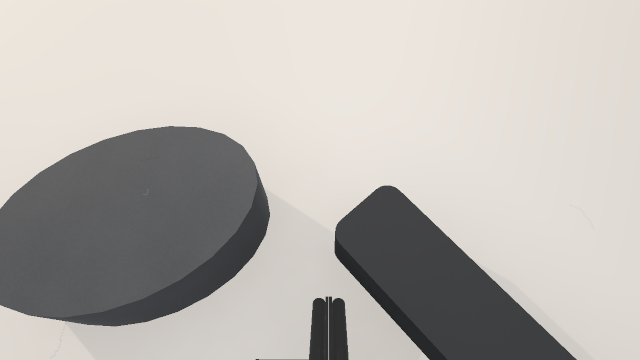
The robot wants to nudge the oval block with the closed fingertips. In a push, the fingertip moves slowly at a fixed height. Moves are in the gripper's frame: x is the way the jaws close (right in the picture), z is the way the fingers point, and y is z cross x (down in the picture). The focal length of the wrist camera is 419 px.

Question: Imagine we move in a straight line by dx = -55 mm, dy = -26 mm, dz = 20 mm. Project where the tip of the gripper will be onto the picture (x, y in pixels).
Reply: (163, 223)

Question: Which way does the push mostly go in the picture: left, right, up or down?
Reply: left

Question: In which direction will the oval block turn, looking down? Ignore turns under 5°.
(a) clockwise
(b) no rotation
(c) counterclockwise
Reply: c

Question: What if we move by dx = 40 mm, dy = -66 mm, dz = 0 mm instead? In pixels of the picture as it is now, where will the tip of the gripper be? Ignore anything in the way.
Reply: (482, 107)

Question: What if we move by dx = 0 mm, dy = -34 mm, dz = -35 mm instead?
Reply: (328, 285)
